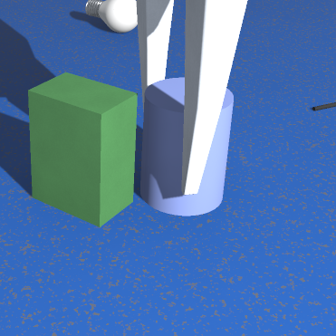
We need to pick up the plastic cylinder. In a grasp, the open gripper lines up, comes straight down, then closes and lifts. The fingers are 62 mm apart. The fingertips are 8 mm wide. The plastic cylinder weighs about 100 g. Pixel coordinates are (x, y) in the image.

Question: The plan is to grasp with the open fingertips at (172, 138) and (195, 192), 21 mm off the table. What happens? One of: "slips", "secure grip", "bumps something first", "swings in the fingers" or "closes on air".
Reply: secure grip
